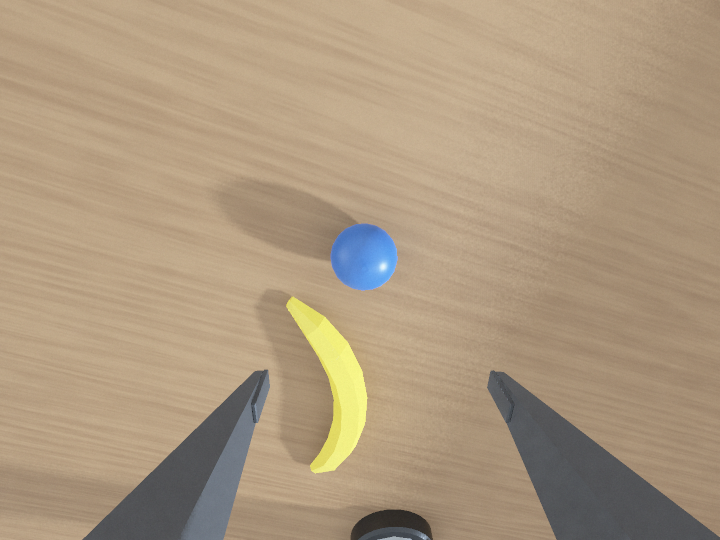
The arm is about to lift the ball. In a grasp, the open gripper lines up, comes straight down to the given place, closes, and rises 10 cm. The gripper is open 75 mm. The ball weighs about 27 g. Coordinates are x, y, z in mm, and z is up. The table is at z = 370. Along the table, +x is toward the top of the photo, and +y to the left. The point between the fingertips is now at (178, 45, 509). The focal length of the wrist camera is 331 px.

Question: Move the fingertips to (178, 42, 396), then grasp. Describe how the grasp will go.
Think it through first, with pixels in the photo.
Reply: Open fingertips: (314, 261) and (428, 262)
Their height above the table: 26 mm
Way in: clear.
The fingers overlap it by 18 mm from their tips.
Width at the pads: 43 mm
Once gripped, the pads press on it about 10° from head-on.
Weight: about 27 g
Center of mass: (363, 257), 2 mm horizontally from the middle of where it's gripped
The pads can hold that.
Answer: It's held firmly, and lifts cleanly.

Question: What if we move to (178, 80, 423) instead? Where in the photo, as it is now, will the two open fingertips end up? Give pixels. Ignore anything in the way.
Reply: (243, 277) and (372, 279)

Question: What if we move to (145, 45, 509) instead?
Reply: (278, 448) and (475, 448)

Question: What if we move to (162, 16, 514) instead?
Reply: (355, 423) and (569, 423)

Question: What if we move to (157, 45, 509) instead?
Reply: (275, 424) and (480, 424)

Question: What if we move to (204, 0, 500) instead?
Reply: (402, 294) and (620, 296)

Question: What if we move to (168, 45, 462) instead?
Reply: (294, 329) and (449, 330)

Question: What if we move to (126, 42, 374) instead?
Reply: (321, 314) and (417, 315)

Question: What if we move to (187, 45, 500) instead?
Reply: (272, 339) and (483, 340)
